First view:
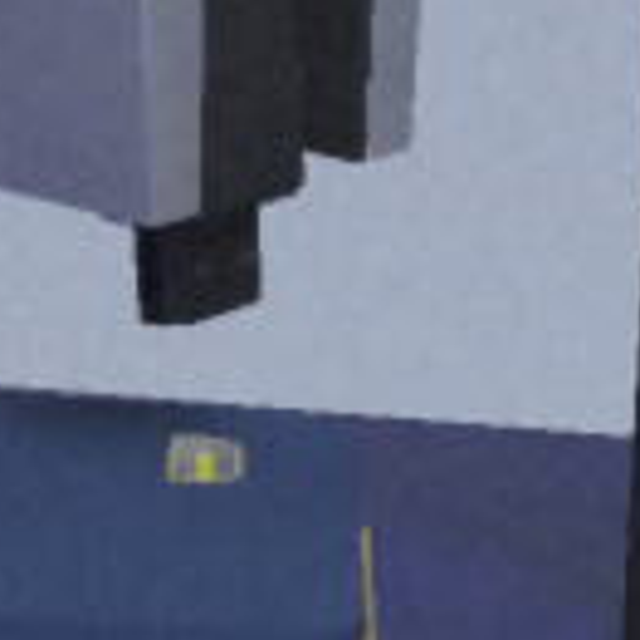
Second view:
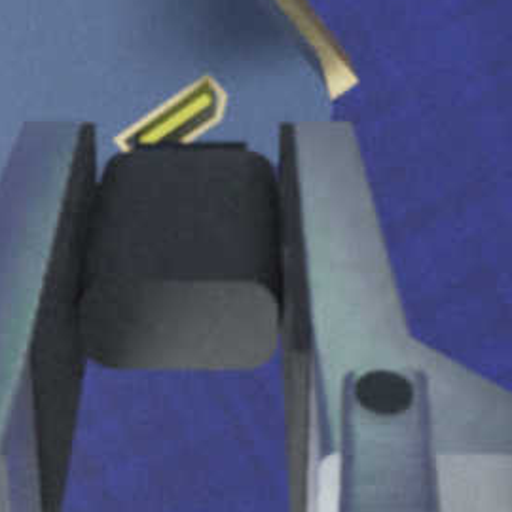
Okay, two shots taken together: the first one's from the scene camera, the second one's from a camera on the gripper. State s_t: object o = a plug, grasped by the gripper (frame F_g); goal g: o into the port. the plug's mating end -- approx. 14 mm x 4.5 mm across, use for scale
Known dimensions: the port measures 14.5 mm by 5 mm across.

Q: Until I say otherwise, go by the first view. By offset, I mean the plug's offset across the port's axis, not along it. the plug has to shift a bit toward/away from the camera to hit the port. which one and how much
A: toward, 2.6 mm

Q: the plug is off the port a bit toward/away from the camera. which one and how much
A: away, 2.6 mm

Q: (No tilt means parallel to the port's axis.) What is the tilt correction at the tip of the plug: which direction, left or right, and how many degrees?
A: Left, 5°

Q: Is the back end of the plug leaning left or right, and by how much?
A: Left, 5°
